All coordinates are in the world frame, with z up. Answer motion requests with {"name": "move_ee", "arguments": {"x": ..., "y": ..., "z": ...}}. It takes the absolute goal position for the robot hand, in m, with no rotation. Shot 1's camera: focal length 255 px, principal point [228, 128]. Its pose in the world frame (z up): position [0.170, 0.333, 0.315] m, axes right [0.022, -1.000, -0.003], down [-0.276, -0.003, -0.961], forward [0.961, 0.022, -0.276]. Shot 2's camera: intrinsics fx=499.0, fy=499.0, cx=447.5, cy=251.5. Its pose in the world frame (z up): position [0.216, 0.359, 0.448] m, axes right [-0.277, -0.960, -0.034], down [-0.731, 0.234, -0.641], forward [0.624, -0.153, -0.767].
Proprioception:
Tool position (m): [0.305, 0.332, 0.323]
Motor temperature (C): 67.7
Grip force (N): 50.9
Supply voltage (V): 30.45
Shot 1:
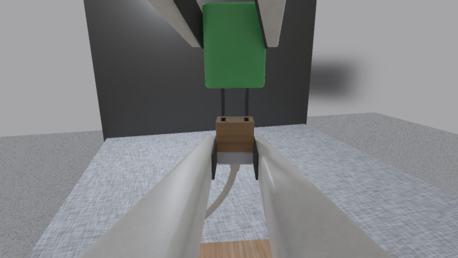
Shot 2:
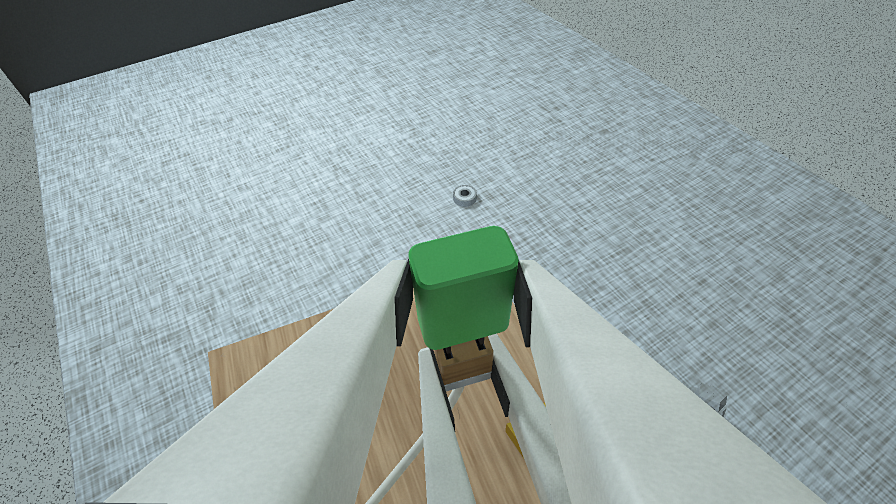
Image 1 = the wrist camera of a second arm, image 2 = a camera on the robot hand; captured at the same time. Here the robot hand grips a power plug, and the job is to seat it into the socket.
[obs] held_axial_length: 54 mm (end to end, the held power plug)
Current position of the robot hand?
[0.305, 0.332, 0.323]
